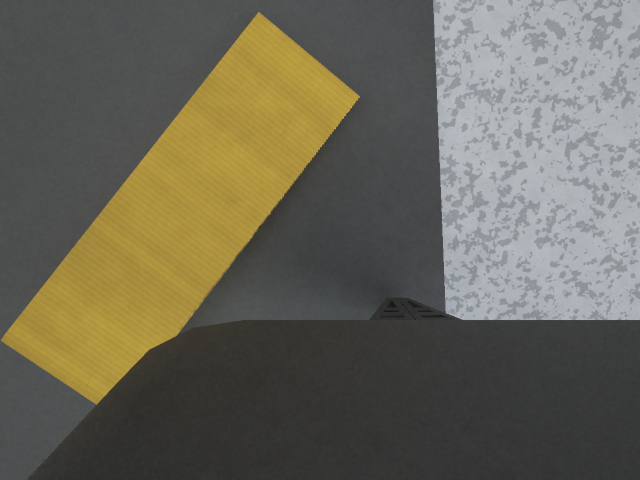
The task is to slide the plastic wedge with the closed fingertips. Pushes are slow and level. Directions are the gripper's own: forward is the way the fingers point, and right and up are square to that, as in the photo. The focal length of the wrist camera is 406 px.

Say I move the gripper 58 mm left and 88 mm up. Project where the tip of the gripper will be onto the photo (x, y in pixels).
(200, 14)

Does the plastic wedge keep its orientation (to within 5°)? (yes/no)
no

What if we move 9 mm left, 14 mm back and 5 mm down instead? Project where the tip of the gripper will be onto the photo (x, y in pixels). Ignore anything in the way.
(373, 343)

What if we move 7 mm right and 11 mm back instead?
(426, 323)
